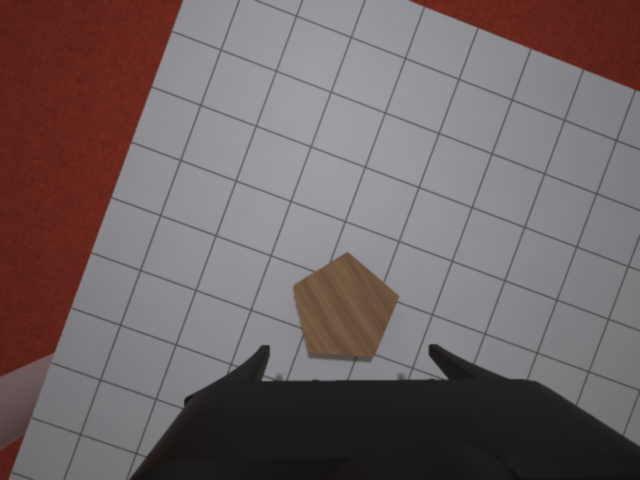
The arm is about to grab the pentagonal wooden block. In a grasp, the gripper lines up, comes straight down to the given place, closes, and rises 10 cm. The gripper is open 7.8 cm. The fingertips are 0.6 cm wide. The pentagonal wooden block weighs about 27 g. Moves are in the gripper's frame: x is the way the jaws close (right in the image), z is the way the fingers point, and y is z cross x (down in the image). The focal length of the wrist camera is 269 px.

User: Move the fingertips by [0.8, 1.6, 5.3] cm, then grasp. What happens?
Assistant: It's held firmly, and lifts cleanly.
